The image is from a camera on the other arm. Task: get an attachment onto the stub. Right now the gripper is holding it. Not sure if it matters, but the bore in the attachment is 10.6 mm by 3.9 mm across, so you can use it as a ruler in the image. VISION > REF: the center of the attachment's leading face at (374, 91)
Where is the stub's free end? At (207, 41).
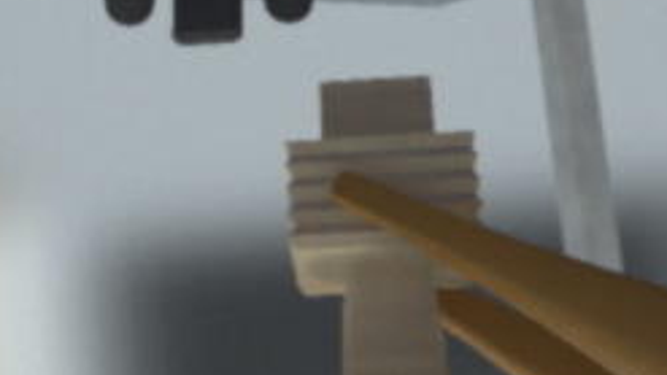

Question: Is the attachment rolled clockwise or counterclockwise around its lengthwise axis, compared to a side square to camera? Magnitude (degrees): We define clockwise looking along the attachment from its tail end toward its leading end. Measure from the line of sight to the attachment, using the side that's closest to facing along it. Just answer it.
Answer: clockwise, 1 degree
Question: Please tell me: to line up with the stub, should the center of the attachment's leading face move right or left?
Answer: left
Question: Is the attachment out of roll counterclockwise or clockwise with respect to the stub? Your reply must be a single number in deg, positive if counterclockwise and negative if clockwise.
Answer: 0
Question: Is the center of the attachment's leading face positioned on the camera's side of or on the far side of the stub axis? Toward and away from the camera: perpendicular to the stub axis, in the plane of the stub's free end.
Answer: far side
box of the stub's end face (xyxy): [177, 37, 237, 45]
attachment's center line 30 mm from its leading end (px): (389, 293)
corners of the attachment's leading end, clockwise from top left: (318, 81), (430, 74), (428, 101), (321, 108)
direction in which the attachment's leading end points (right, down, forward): [-0.02, -0.89, 0.45]
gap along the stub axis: 0.2 cm
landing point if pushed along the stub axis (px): (373, 80)
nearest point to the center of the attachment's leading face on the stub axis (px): (207, 53)
